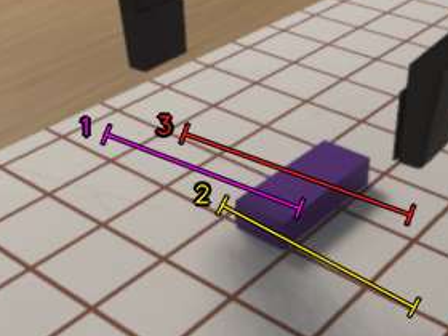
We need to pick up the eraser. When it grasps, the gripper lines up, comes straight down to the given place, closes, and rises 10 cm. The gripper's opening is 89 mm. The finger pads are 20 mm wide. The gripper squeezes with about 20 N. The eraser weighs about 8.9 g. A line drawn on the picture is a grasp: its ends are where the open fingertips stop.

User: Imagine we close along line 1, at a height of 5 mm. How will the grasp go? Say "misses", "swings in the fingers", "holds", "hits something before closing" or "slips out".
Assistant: hits something before closing
